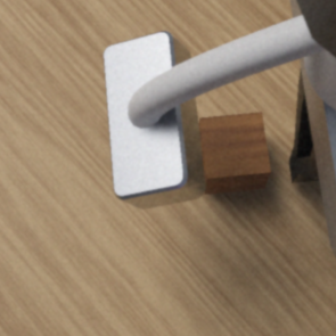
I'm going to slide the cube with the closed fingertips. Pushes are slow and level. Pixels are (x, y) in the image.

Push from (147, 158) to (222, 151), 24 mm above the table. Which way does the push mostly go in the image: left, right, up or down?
right

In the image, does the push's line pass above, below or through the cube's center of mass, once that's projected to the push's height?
Through it

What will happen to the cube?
It slides along with almost no turn.
